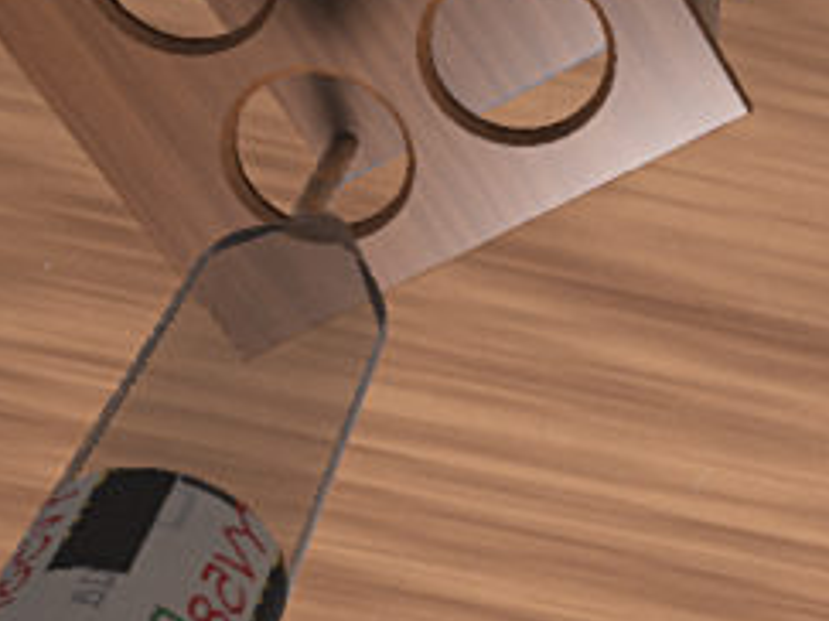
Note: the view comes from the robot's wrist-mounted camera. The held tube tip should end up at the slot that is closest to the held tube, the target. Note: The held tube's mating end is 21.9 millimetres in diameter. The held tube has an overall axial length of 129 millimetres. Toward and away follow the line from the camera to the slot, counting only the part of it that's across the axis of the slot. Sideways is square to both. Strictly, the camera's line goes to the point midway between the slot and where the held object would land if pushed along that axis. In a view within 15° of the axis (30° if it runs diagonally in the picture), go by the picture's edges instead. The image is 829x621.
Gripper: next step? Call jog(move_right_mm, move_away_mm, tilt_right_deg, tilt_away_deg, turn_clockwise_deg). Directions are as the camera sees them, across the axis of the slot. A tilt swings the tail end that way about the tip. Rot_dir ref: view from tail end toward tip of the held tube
jog(-5.2, 4.2, 0, 0, 0)
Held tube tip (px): [326, 232]
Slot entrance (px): [318, 157]
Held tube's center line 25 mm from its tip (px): [273, 340]
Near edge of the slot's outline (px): [354, 87]
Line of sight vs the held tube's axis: 30 deg
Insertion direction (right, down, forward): [0.00, -0.45, 0.89]
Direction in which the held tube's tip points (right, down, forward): [0.00, -0.45, 0.89]

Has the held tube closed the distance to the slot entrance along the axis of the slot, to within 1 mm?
No
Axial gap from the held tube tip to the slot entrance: 23.9 mm
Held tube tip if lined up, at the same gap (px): [272, 240]
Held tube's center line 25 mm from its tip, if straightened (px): [273, 340]
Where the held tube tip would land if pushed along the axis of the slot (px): [367, 150]
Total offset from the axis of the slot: 6.7 mm
